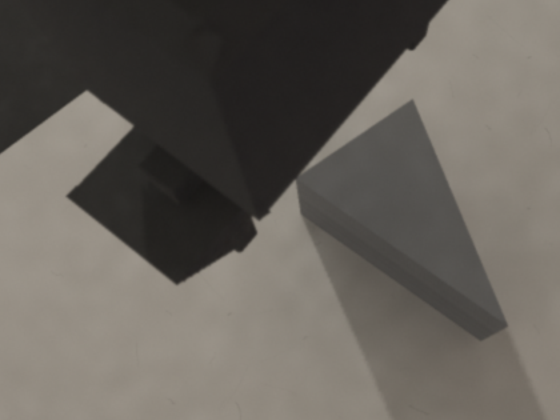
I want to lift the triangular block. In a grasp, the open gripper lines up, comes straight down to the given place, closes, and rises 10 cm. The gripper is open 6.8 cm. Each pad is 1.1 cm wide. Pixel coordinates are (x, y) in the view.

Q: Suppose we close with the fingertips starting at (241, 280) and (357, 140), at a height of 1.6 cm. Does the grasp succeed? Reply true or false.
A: false
